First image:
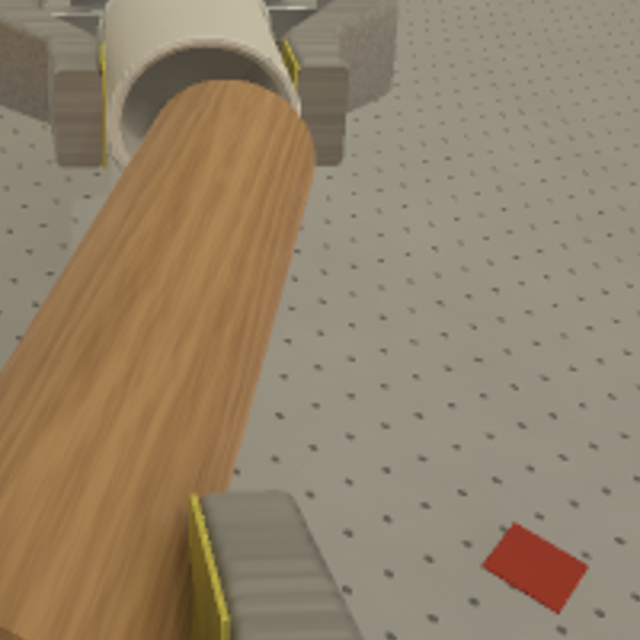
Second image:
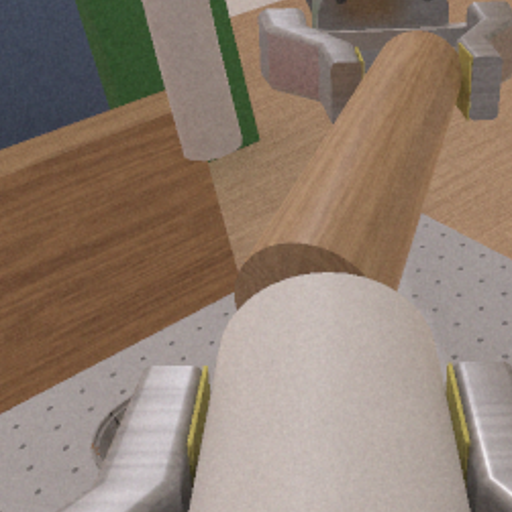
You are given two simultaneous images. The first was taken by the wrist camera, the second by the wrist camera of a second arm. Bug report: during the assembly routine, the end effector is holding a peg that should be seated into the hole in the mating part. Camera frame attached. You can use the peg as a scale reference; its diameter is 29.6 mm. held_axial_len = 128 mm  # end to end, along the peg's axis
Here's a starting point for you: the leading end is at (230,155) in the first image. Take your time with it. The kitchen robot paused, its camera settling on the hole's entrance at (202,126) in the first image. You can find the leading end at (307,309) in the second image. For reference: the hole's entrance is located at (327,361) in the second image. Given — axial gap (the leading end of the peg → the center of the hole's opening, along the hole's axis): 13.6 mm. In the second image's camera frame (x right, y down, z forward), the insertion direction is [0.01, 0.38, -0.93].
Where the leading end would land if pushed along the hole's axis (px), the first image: (222,125)
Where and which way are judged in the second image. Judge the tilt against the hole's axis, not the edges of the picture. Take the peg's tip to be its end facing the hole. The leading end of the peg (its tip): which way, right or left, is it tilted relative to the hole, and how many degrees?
Left, 16°
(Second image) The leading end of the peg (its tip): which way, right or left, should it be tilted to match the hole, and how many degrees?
Right, 16°
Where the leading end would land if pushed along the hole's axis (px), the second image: (306,361)
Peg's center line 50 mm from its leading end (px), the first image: (170,294)
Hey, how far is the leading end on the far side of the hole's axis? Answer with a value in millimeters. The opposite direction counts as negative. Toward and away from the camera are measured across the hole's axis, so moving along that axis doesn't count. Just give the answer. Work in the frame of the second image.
0
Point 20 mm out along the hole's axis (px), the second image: (326,289)
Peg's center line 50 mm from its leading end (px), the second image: (367,181)
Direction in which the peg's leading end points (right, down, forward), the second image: [-0.27, 0.38, -0.88]
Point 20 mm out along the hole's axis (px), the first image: (213,172)
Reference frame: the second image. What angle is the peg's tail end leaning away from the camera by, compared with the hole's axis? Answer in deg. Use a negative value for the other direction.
-1
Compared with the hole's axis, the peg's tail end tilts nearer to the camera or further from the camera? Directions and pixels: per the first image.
Nearer
